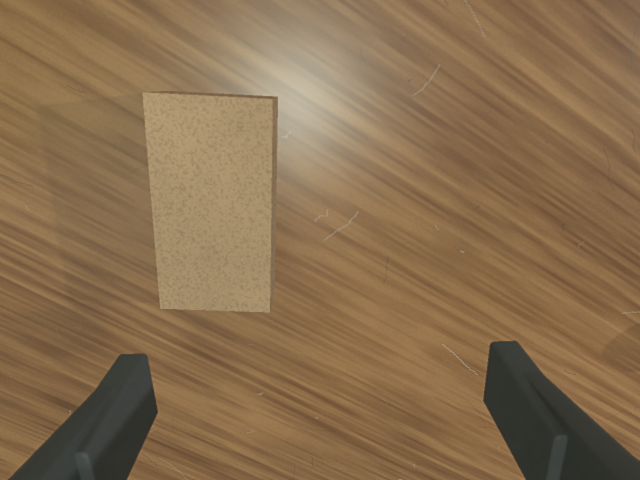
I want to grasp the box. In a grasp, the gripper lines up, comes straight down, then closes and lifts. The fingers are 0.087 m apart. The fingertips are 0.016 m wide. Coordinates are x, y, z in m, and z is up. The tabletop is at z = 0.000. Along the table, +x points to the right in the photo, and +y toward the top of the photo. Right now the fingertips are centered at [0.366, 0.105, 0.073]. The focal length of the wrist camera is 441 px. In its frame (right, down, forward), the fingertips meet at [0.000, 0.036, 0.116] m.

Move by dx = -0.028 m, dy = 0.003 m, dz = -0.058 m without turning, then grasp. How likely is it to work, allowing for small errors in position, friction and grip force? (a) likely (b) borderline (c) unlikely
a

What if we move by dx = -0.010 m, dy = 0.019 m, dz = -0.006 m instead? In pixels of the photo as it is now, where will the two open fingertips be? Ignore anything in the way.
[113, 307] and [448, 296]

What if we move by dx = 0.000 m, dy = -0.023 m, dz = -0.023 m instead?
[186, 395] and [450, 385]
